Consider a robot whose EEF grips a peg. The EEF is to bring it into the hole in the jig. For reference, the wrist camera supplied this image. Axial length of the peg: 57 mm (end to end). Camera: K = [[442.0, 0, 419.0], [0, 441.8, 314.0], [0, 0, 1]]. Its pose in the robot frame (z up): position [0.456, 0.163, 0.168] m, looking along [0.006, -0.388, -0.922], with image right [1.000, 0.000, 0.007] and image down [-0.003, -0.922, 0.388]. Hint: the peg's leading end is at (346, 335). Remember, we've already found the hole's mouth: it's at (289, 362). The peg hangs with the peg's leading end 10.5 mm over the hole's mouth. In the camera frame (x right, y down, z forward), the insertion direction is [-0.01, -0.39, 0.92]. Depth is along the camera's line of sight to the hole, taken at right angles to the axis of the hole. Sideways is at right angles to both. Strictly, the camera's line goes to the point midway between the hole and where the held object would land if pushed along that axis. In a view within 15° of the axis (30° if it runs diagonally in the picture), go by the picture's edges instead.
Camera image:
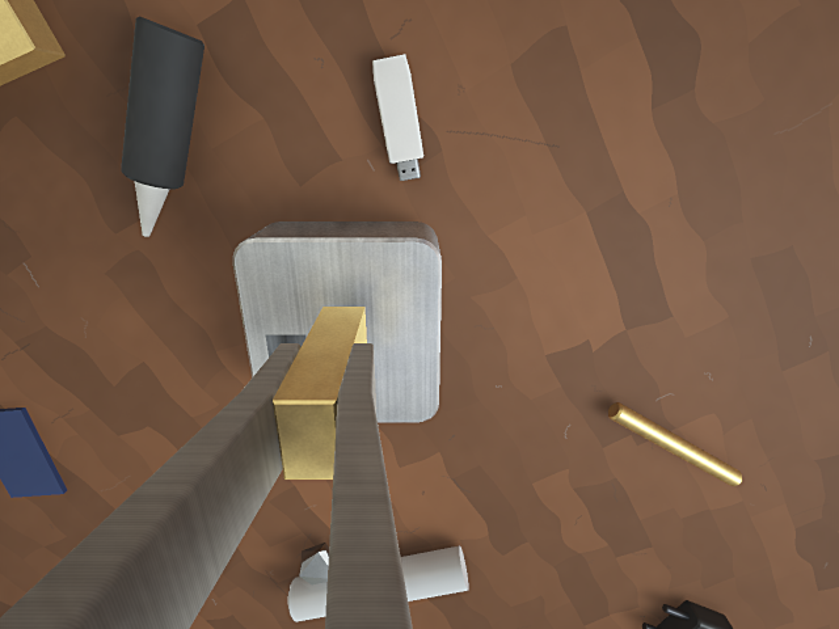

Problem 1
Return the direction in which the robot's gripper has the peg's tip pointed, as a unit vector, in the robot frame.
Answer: [0.01, 0.00, -1.00]

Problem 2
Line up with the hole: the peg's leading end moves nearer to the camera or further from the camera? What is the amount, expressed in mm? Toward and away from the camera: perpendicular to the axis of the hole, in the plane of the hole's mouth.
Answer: 25 mm further

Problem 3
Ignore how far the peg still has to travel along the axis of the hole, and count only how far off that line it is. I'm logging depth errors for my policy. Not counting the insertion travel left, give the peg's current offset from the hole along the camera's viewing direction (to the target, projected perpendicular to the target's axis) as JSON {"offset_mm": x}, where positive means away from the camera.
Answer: {"offset_mm": -25}

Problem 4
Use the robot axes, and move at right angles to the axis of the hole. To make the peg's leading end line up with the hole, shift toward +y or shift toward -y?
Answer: -y

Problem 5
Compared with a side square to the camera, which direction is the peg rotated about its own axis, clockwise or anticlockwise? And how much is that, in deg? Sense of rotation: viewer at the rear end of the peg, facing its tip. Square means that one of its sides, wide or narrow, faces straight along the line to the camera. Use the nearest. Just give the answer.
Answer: 21 deg anticlockwise

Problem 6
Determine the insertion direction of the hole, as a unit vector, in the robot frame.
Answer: [0.00, 0.00, -1.00]

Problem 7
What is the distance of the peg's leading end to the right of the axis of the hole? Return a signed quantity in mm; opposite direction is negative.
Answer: 15

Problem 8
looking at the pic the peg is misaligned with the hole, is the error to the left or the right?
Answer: to the right
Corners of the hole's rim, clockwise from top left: (265, 334), (306, 334), (312, 388), (273, 388)
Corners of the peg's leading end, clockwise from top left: (325, 307), (363, 307), (366, 362), (330, 362)
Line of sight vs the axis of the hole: 33 deg
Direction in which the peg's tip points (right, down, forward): [0.00, -0.39, 0.92]
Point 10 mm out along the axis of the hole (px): (282, 375)
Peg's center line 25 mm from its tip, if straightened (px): (334, 372)
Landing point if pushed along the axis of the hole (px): (350, 323)
